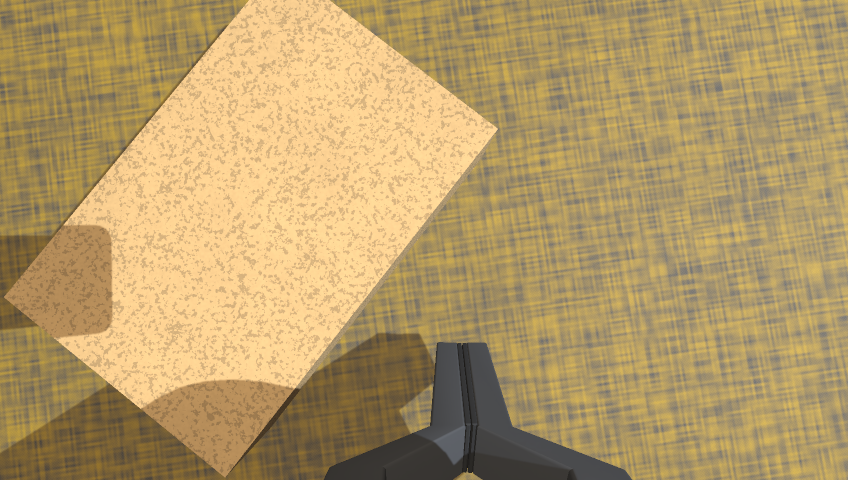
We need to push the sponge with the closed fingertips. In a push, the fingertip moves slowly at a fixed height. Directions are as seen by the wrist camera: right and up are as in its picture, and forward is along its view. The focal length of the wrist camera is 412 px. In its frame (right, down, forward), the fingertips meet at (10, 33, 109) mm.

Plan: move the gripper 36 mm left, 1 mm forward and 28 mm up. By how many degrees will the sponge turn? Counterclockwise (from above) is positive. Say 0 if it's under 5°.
0

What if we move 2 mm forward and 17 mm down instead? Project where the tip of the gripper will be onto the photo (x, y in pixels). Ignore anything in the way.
(459, 427)
